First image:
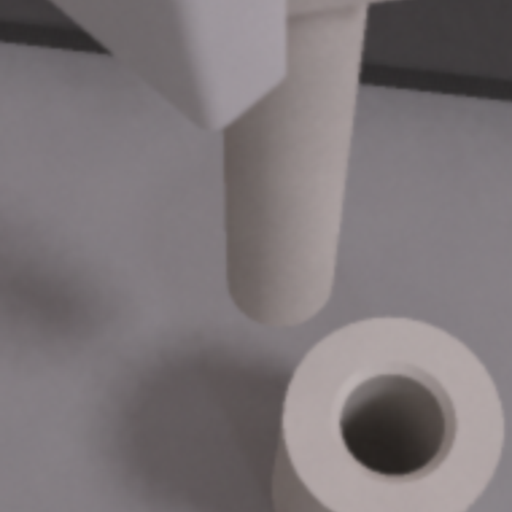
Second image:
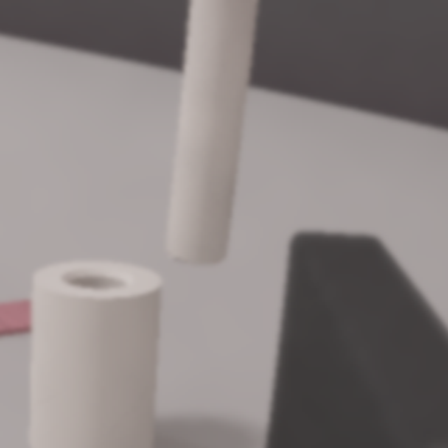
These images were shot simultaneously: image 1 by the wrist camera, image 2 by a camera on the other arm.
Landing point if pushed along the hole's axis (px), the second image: (193, 289)
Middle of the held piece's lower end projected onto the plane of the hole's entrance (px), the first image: (277, 302)

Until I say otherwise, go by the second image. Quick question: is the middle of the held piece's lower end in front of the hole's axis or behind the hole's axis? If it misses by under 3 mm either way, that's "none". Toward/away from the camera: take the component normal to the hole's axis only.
In front

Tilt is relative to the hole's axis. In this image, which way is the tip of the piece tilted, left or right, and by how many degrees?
Left, 4 degrees

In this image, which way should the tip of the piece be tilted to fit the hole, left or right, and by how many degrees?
Right, 4 degrees
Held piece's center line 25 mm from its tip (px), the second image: (209, 143)

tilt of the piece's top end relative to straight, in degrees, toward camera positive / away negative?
+4°
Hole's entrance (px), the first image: (393, 421)
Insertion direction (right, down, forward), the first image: [-0.04, 0.34, 0.94]
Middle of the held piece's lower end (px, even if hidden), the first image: (279, 281)
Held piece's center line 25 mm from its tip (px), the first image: (284, 180)

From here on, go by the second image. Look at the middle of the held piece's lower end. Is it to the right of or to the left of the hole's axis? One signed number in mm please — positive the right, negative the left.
21.3

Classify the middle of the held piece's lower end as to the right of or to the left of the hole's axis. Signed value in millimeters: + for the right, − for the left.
21.3
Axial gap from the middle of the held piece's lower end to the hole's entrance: 7.7 mm
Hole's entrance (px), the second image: (97, 278)
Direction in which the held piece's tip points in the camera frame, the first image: [-0.02, 0.43, 0.90]
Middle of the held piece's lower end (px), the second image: (195, 255)
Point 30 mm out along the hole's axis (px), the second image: (101, 145)
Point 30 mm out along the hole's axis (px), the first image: (426, 347)
